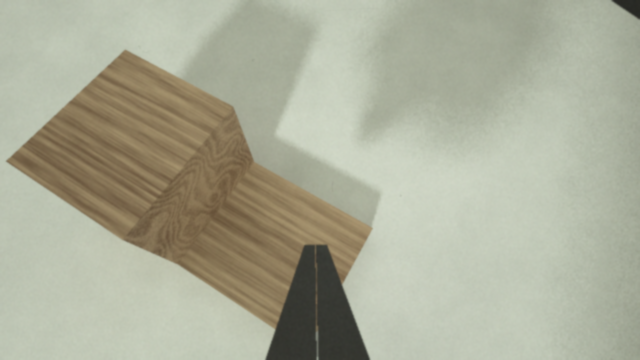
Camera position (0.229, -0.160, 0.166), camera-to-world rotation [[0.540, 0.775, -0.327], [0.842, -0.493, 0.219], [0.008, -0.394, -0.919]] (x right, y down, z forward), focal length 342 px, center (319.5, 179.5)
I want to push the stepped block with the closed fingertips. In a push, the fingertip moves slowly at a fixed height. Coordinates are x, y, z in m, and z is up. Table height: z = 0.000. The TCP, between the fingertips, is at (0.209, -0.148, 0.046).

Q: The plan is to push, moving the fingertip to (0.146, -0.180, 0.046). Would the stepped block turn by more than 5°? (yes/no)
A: no
